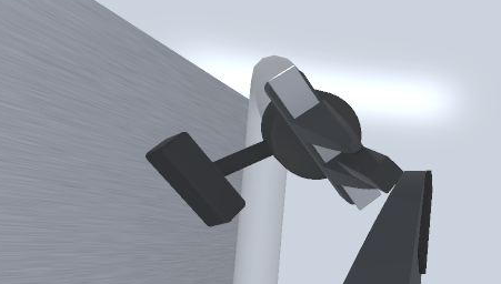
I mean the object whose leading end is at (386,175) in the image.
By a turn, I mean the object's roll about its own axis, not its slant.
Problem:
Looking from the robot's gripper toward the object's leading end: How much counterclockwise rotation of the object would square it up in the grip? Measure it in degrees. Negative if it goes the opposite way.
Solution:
14
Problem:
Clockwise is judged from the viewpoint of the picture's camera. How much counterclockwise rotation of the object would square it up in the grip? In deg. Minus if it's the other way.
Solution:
-14
